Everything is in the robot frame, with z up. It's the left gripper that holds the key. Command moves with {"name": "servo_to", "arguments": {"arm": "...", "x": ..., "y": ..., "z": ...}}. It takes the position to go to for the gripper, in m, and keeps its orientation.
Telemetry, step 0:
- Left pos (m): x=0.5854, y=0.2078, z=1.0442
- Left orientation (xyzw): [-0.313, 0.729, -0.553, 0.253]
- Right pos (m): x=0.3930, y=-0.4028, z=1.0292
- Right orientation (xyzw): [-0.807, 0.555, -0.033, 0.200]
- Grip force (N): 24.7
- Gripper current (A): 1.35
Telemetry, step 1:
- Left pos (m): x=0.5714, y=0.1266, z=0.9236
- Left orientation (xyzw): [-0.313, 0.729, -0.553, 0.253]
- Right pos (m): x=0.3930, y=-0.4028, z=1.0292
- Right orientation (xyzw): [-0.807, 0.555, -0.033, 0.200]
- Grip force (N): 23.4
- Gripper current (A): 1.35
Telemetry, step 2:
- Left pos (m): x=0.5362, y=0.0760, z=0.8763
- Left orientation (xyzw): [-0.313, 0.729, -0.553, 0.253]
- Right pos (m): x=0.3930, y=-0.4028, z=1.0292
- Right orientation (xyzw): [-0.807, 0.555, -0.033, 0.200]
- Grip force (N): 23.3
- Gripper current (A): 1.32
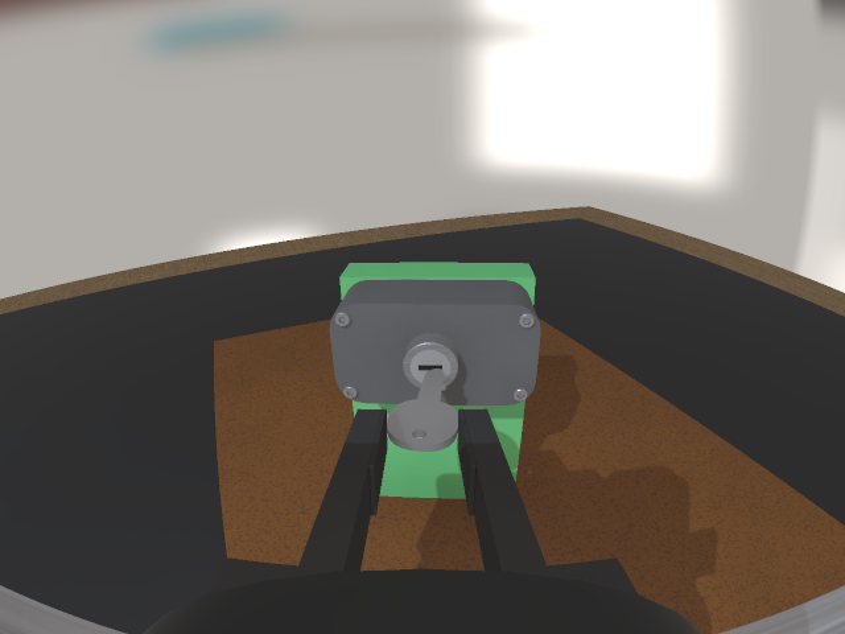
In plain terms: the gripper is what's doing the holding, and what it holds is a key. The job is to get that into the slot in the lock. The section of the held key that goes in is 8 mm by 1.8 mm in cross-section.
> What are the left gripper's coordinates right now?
x=0.5362, y=0.0760, z=0.8763

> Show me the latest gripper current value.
1.32 A

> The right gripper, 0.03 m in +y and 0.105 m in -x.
{"name": "servo_to", "arguments": {"arm": "right", "x": 0.2880, "y": -0.3728, "z": 1.0292}}
